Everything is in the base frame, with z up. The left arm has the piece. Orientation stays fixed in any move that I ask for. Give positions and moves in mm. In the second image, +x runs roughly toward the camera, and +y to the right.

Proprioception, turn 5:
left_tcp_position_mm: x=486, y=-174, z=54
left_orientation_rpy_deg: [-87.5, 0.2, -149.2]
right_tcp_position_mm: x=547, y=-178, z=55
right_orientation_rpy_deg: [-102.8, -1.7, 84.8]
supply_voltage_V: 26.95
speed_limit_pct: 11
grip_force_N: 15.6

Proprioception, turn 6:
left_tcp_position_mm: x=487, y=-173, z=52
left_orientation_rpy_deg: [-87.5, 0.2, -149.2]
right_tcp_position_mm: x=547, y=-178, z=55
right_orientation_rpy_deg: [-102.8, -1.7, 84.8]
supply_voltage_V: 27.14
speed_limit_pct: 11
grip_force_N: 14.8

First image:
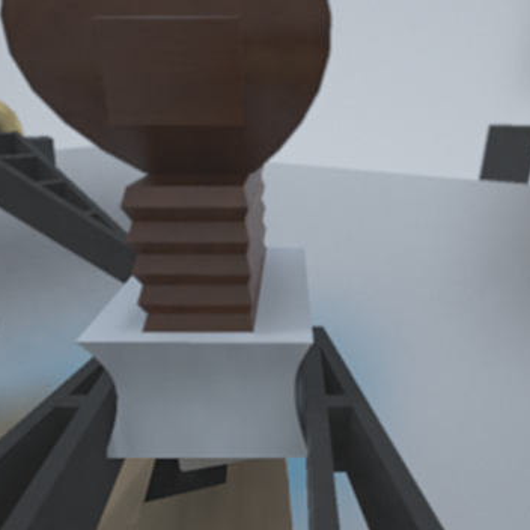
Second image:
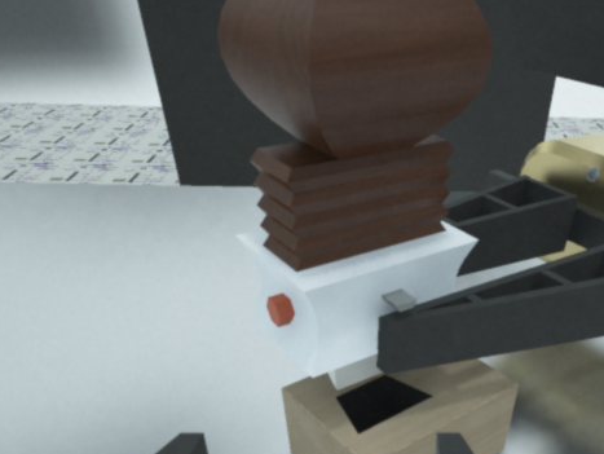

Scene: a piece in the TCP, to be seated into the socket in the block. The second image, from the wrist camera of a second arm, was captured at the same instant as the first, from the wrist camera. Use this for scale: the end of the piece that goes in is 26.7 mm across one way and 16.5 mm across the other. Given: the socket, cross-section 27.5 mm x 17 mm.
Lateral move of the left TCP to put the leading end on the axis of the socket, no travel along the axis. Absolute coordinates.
x=495, y=-168, z=52

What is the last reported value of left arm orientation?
[-87.5, 0.2, -149.2]
